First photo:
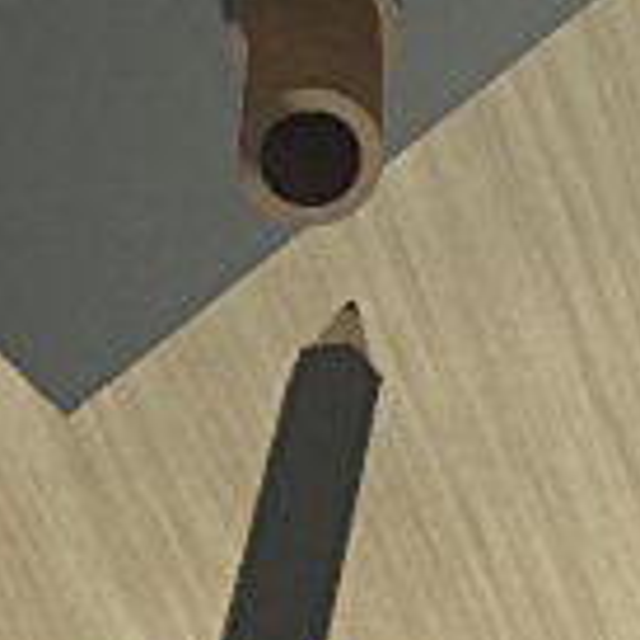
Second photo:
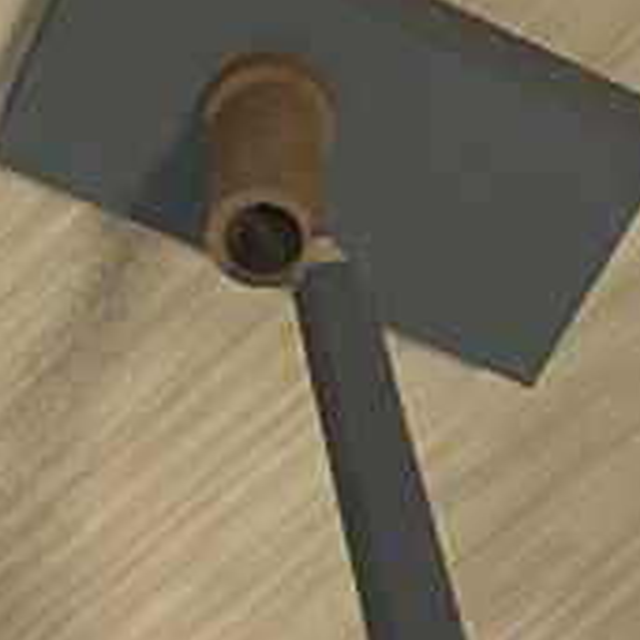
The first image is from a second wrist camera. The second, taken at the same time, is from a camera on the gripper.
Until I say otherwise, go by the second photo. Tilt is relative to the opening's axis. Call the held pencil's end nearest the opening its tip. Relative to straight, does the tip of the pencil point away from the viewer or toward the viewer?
toward
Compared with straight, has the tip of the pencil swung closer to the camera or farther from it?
closer
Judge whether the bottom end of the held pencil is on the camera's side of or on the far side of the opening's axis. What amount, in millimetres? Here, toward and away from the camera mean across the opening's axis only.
7.6 mm to the camera's side
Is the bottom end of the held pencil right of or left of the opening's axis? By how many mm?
6.3 mm right
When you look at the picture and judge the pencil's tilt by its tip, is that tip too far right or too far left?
The tip is too far left.
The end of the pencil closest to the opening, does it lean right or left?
It leans left.
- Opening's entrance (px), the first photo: [310, 159]
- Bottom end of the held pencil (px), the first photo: [351, 304]
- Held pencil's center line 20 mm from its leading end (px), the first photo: [324, 423]
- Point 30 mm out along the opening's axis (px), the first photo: [305, 298]
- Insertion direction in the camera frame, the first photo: [0.09, -0.54, 0.84]
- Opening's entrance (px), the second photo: [263, 239]
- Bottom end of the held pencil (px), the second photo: [316, 231]
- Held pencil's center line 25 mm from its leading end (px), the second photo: [345, 348]
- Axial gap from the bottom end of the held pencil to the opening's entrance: 12.5 mm
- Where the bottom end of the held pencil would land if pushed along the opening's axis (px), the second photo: [317, 185]
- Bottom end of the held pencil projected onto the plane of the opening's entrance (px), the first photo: [352, 247]
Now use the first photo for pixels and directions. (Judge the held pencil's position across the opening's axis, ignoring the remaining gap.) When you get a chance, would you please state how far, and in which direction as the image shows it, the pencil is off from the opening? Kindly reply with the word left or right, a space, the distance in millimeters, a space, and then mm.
right 4.1 mm
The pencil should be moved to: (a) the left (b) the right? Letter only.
a
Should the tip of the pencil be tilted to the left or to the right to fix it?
The tip should be tilted to the left.
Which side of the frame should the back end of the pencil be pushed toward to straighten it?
Right
